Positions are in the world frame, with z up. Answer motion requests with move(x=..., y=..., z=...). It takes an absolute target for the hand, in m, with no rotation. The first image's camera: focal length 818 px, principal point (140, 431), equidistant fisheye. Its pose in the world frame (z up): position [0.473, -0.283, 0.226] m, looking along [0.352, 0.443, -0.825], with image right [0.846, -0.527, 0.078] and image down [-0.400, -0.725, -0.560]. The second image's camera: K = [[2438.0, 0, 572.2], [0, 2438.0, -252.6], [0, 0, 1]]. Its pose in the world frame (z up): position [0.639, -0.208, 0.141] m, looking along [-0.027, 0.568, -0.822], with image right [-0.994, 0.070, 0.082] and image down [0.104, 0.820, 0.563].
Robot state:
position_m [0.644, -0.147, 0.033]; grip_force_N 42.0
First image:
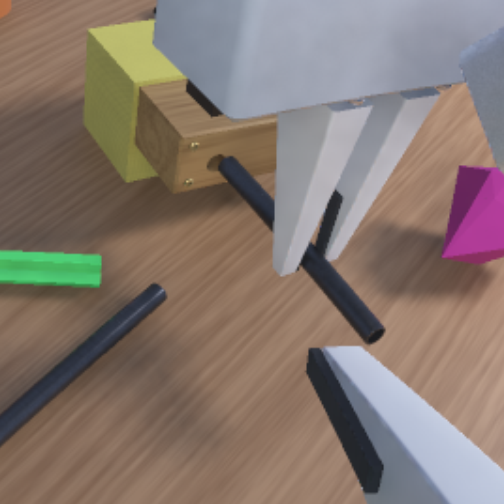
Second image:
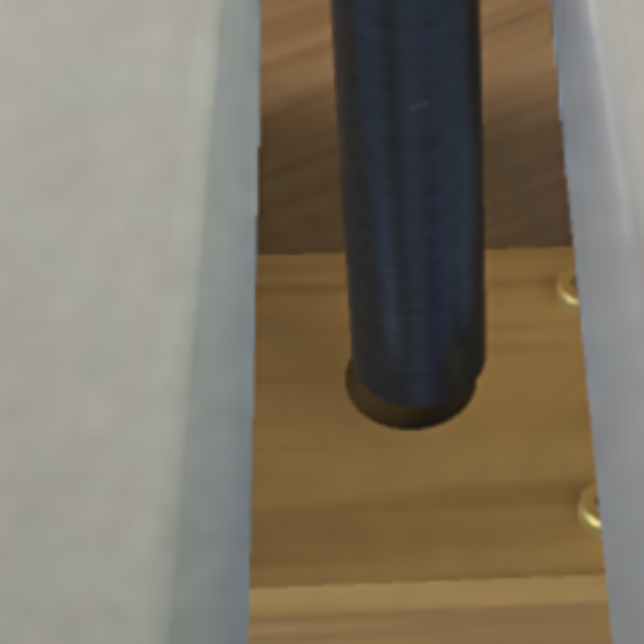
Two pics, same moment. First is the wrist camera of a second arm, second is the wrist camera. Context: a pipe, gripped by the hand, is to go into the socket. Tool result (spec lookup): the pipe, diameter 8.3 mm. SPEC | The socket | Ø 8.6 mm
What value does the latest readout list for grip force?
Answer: 42.0 N
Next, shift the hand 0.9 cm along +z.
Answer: move(x=0.644, y=-0.147, z=0.042)
